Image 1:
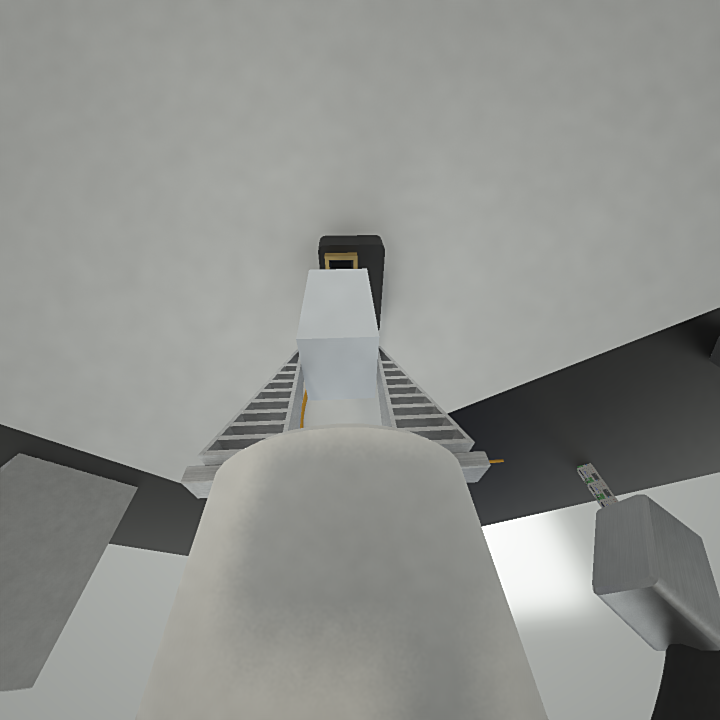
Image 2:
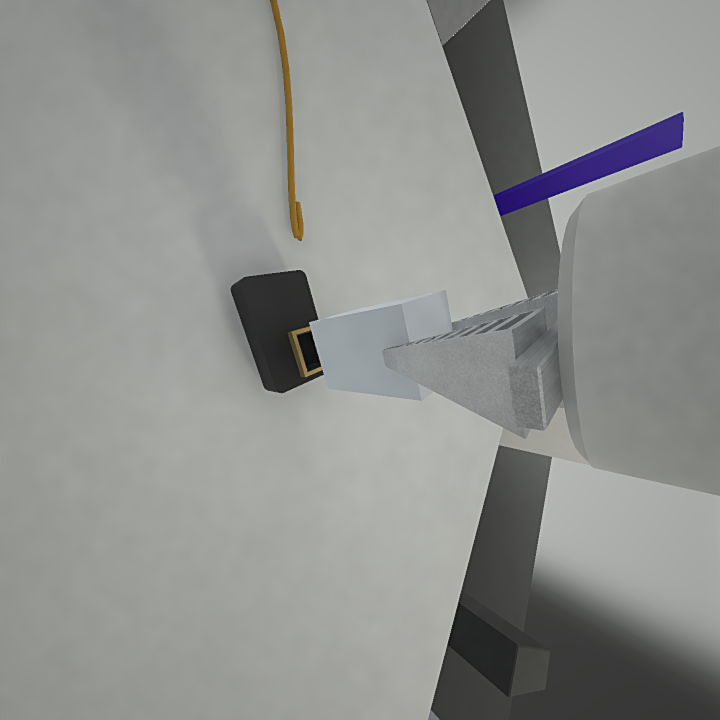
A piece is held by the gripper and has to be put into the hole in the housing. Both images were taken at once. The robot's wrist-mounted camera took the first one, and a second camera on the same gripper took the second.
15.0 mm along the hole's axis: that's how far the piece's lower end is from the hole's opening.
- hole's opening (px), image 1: (341, 278)
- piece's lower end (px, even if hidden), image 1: (339, 287)
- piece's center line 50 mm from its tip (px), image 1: (339, 325)
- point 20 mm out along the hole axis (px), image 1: (342, 290)
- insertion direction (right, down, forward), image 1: [-0.07, -0.68, 0.73]
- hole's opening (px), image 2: (312, 350)
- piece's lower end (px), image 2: (325, 348)
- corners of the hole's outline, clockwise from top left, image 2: (297, 335), (316, 329), (325, 363), (308, 370)
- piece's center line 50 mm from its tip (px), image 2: (374, 345)
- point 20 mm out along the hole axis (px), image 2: (327, 349)
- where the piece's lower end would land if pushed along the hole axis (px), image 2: (314, 349)
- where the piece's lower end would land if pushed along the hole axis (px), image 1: (339, 278)

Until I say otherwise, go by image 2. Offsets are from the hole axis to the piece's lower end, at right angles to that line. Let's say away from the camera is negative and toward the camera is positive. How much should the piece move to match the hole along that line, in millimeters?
+2 mm

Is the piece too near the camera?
No

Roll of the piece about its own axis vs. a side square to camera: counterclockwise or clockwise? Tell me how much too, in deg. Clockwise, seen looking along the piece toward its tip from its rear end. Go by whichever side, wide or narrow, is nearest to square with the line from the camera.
counterclockwise, 14°
